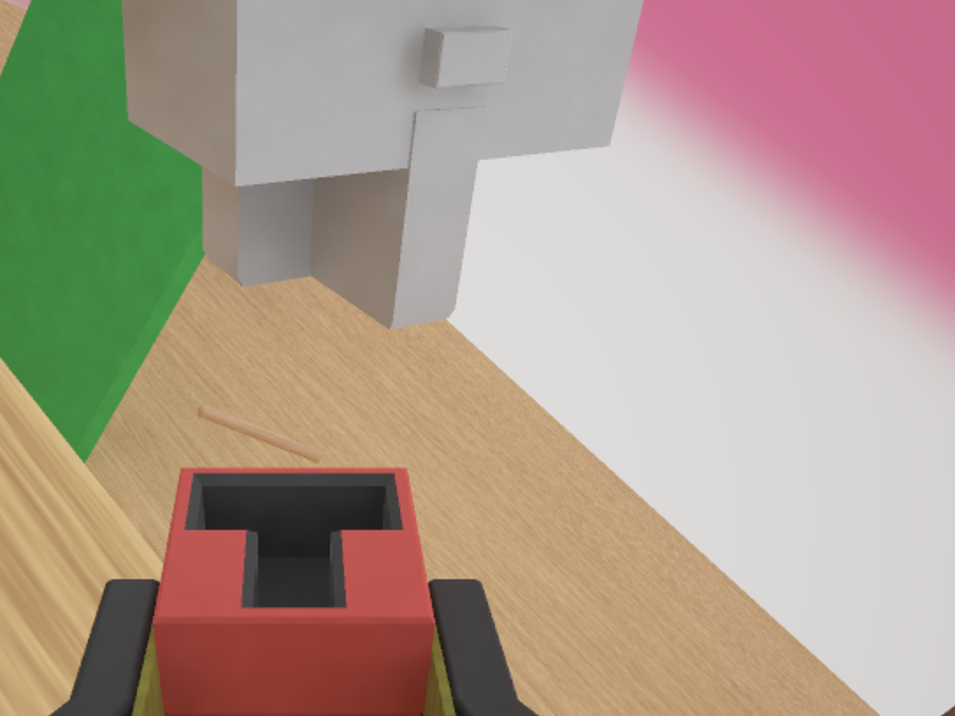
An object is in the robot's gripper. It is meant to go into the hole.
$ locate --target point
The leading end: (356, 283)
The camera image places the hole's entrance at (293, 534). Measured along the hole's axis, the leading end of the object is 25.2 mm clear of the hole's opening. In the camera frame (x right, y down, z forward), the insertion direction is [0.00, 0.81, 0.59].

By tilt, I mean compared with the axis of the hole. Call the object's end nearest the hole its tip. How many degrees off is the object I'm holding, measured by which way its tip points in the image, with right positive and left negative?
-3°
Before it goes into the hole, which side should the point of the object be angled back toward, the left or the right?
It should be angled back toward the right.
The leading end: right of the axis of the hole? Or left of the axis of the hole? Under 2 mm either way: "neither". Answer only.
Right
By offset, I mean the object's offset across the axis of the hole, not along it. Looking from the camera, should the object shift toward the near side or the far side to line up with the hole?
Far side
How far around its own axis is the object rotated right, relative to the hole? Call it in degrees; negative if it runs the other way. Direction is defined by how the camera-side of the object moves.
29
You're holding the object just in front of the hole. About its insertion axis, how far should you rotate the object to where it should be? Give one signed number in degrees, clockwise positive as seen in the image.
+29°
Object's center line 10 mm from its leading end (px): (369, 130)
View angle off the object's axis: 69°
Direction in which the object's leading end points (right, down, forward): [-0.05, 0.82, 0.58]
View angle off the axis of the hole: 53°
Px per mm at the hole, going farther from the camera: 6.8
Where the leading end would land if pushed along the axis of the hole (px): (344, 564)
